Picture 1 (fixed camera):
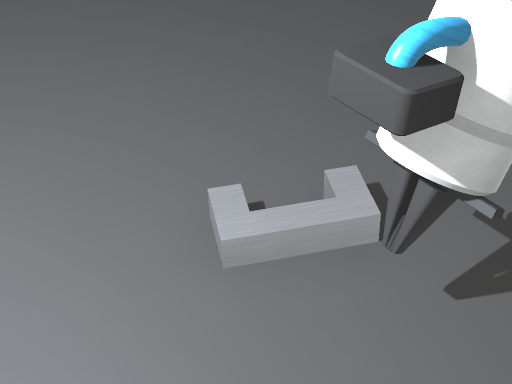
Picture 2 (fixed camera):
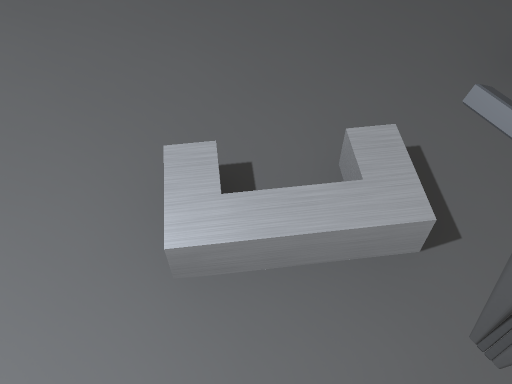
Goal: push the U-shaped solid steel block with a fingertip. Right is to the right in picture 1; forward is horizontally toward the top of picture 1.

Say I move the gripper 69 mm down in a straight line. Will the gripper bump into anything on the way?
Yes.
